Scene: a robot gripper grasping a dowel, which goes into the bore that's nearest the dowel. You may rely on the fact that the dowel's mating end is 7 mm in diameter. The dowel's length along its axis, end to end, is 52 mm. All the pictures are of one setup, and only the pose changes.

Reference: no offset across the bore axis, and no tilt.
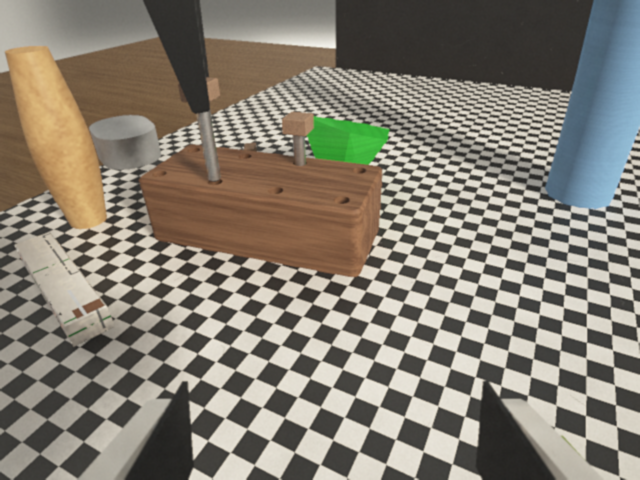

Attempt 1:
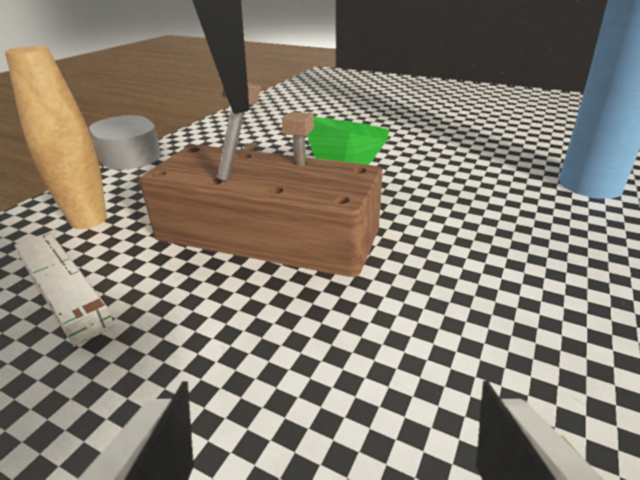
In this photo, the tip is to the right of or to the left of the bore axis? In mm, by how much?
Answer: right, 4 mm
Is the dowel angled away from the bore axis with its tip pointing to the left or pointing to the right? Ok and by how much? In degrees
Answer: left, 19.4 deg
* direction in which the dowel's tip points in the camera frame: [-0.29, 0.87, 0.40]

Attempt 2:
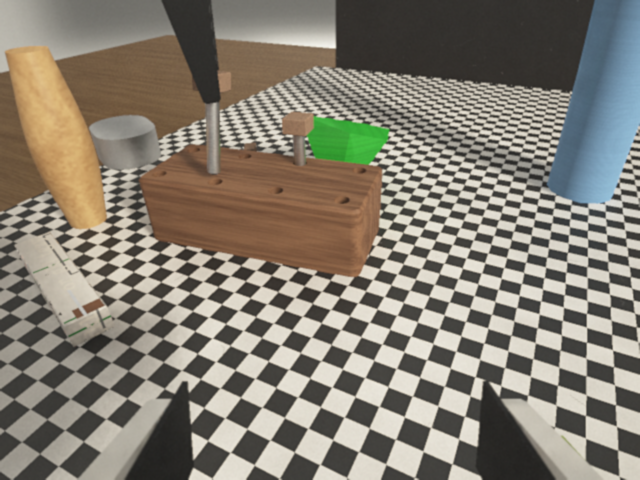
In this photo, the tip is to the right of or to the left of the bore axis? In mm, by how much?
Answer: 0 mm
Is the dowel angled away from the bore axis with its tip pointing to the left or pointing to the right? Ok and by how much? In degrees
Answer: left, 7.6 deg
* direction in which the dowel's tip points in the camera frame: [-0.09, 0.88, 0.46]

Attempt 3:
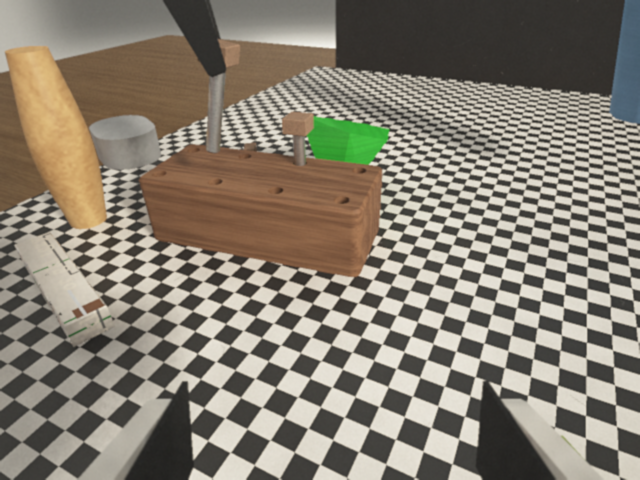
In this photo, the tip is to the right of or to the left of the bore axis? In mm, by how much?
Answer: right, 1 mm
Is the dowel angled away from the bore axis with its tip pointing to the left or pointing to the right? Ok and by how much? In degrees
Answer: left, 11.8 deg
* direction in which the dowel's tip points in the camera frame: [-0.19, 0.83, 0.52]

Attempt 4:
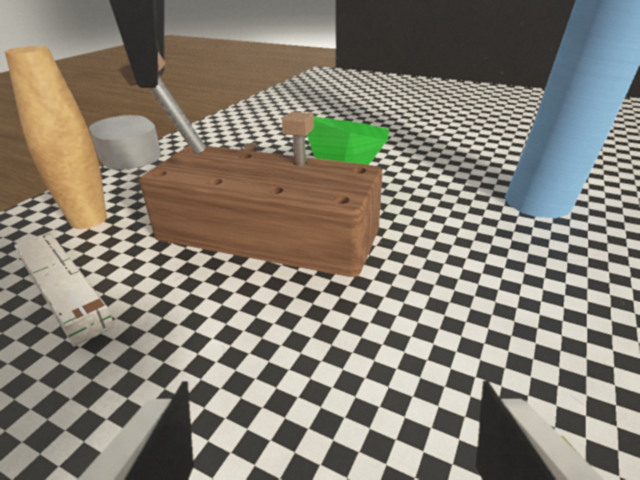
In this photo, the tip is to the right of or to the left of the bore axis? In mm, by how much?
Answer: left, 4 mm
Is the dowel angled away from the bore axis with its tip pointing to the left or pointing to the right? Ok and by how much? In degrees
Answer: right, 23.0 deg
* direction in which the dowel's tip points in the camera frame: [0.38, 0.68, 0.63]

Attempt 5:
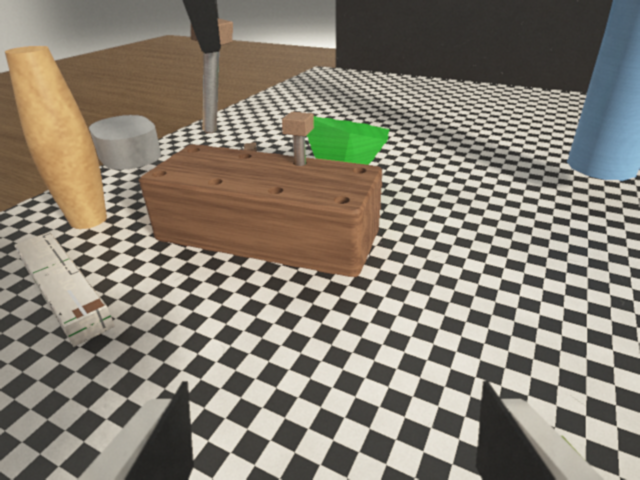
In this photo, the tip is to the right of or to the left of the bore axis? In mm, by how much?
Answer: right, 1 mm
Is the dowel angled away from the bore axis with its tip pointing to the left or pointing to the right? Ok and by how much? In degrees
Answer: left, 9.9 deg
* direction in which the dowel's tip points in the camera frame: [-0.17, 0.81, 0.56]
